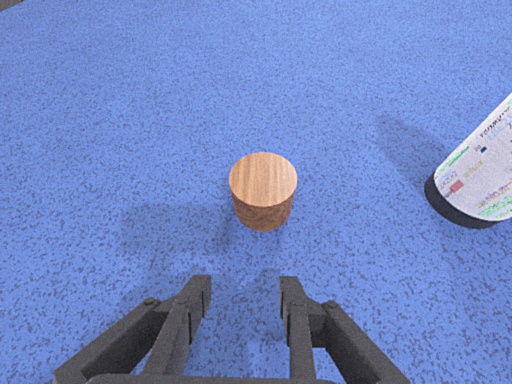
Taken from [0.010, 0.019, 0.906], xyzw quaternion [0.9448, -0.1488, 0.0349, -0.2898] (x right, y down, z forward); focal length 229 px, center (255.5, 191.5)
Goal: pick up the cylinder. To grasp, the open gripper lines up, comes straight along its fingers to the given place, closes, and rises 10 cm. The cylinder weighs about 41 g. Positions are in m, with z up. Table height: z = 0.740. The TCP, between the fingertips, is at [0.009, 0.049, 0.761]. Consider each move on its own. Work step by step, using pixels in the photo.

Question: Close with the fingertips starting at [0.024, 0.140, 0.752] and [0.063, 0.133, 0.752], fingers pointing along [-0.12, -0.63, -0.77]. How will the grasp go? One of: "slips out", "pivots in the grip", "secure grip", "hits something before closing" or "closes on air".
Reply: Open fingertips: [232, 176] and [279, 171]
Their height above the table: 0.012 m
Way in: clear.
The fingers overlap it by 0.008 m from their tips.
They meet a corner or a slope.
That's too steep for friction to hold.
Answer: slips out

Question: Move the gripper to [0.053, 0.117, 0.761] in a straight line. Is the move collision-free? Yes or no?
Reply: Path of the gripper's tip: [244, 287] to [274, 181]
Height above the table: 0.021 m to 0.021 m
After 0.051 m, a finger hits the cylinder at [236, 203].
Answer: No
